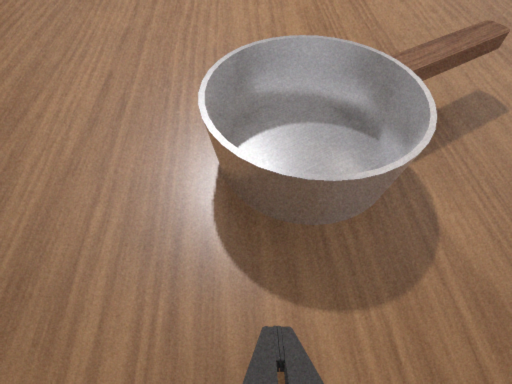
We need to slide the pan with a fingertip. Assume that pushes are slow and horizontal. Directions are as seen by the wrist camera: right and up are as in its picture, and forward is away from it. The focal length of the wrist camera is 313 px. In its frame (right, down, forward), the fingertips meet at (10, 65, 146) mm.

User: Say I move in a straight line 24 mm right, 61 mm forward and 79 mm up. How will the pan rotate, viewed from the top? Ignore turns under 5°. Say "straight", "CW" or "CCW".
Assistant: straight

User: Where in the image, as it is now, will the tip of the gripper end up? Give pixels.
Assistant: (307, 170)

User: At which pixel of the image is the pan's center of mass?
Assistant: (316, 129)
